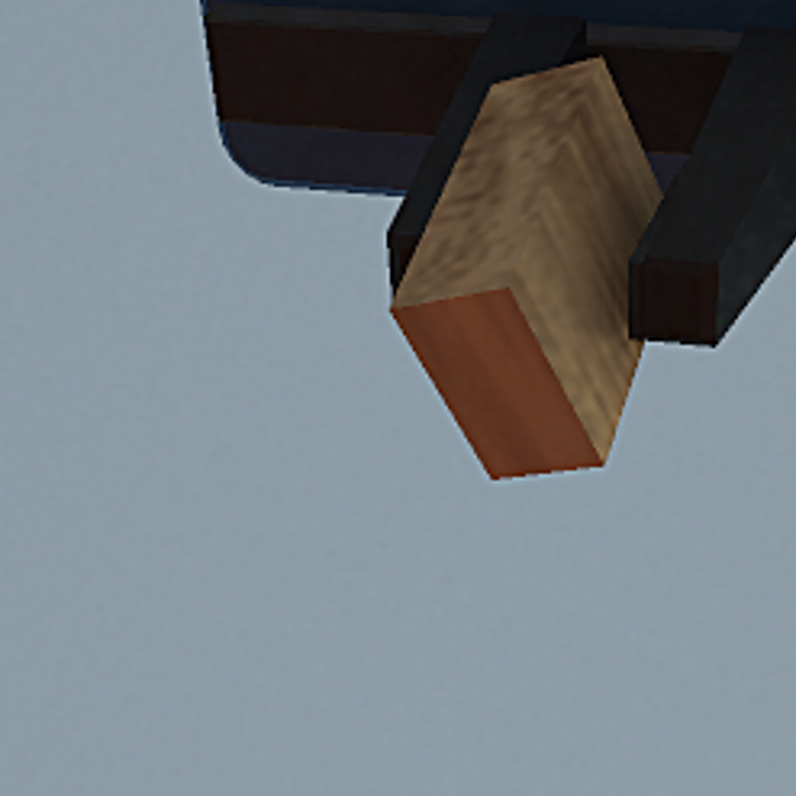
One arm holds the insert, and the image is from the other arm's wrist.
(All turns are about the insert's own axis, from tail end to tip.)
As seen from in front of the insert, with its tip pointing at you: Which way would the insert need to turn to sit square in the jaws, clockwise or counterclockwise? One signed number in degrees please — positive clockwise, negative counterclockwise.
18.8
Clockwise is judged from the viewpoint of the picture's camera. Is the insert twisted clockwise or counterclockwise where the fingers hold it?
counterclockwise
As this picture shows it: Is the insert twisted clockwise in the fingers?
no
